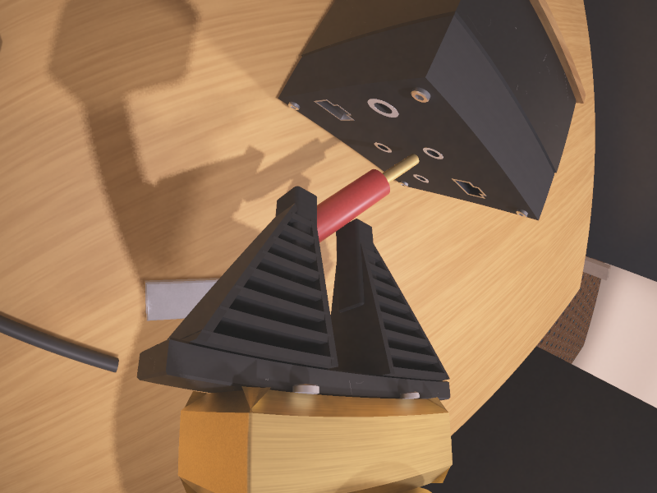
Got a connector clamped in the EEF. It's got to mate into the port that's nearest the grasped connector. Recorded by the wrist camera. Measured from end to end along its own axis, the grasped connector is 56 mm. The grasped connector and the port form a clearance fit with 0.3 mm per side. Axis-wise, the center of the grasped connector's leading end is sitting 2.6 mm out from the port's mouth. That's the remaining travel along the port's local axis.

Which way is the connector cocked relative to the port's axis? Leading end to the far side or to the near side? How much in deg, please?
far side, 24.9°
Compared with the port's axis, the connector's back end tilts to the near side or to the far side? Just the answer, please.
near side
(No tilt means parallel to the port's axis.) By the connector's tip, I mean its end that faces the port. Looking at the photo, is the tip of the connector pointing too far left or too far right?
It's pointing too far right.
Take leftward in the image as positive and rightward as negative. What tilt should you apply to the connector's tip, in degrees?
24.0°
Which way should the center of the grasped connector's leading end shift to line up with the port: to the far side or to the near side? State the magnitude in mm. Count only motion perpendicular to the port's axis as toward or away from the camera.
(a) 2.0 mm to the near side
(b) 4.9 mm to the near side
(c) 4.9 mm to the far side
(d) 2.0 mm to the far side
b
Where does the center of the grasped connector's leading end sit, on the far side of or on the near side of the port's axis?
far side
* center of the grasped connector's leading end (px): (415, 158)
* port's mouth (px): (433, 153)
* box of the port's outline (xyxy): [426, 149, 439, 156]
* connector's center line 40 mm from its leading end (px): (327, 217)
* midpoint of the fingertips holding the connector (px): (327, 213)
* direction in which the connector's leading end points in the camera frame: [0.77, -0.56, 0.30]
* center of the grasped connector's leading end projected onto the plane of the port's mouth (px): (418, 151)
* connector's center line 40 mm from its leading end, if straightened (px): (367, 261)
